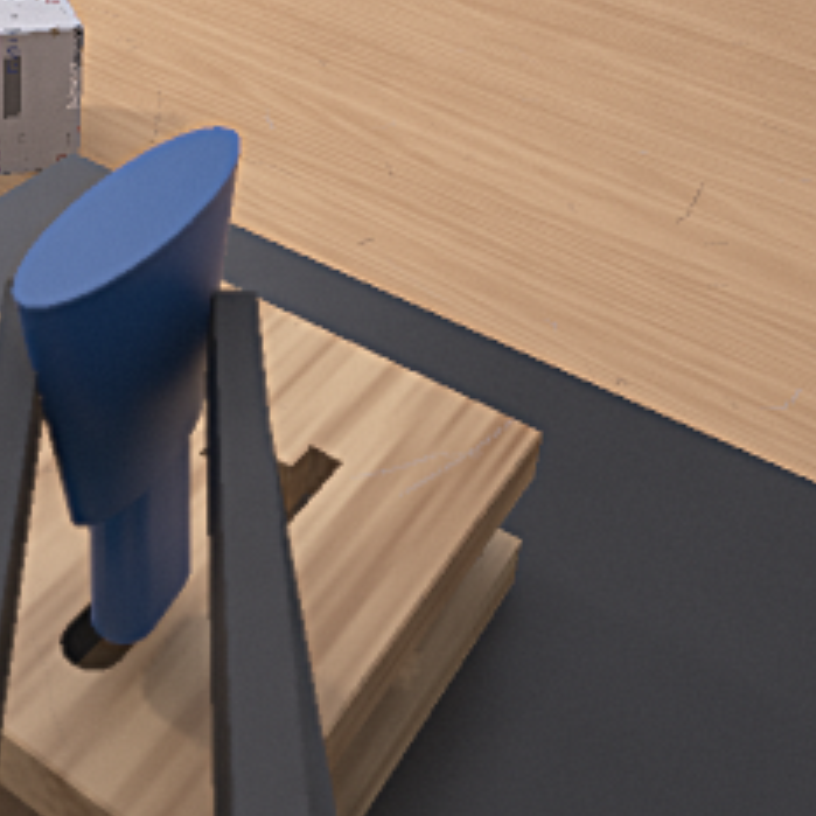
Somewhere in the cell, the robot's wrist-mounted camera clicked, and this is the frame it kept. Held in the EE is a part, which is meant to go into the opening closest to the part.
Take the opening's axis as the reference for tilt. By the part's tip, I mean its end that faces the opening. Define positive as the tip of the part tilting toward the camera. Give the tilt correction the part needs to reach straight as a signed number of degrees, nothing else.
-2

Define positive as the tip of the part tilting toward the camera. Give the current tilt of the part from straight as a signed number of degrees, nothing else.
2

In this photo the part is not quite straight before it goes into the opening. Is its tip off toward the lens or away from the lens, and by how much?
Toward the lens, 2°

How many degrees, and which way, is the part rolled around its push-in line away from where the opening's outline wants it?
7° counterclockwise.

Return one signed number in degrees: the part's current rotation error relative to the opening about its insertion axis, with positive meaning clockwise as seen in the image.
-7

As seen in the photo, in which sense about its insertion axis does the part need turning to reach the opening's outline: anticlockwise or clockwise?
clockwise

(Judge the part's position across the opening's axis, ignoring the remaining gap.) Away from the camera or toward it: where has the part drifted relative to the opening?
Toward it

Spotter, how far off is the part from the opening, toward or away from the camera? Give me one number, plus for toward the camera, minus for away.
+1.1 mm

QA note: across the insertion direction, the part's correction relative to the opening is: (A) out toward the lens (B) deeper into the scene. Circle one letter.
B

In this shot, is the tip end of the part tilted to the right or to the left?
It's tilted to the right.

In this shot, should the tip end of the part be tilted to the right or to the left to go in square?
It should be tilted to the left.

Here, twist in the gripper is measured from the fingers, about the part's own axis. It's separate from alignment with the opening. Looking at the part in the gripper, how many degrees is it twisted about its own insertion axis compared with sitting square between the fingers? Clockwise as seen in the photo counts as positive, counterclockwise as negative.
29°

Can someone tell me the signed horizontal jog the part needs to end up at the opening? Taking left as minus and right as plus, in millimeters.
-2.6 mm

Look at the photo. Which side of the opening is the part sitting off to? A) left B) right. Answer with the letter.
B
